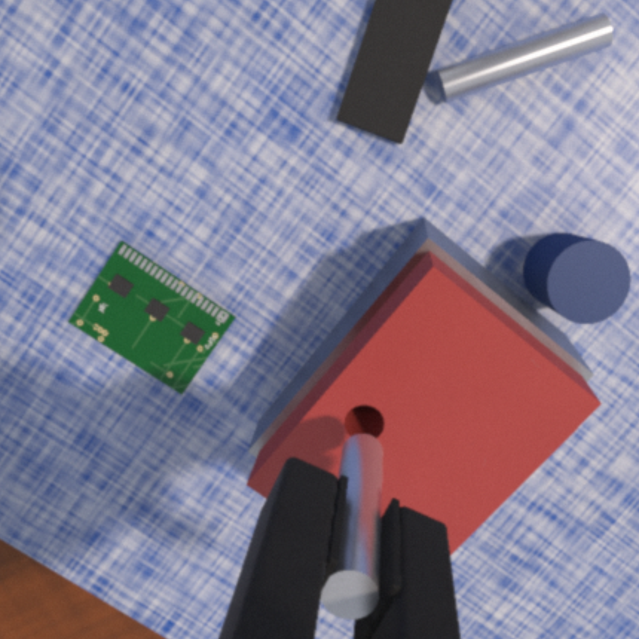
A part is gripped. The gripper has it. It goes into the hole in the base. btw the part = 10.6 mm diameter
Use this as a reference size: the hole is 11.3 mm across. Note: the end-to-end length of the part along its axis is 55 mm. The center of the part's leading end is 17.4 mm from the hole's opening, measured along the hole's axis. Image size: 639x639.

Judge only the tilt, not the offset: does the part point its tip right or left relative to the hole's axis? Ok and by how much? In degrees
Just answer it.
0°

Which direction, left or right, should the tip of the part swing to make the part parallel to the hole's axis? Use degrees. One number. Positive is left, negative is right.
0
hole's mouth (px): [364, 423]
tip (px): [362, 452]
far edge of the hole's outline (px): [362, 441]
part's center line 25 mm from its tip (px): [357, 505]
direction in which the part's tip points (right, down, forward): [0.01, -0.30, 0.95]
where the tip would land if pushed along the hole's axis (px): [365, 423]
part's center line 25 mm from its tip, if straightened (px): [357, 505]
